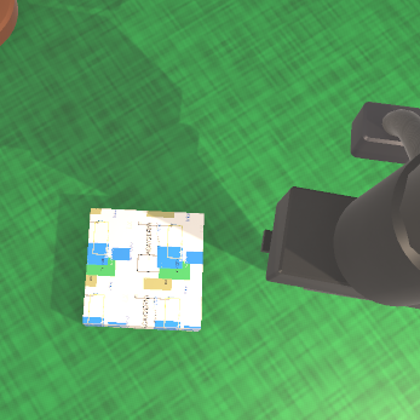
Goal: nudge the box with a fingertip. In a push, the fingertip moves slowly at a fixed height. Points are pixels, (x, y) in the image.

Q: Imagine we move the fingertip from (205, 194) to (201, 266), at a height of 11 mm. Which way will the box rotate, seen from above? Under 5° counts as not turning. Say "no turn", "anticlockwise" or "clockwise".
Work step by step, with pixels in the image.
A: In the image, it goes mostly down.
The center of mass is at (144, 269).
The push's line passes right of the center of mass.
Pushing down, right of the center of mass, turns it clockwise.
Answer: clockwise
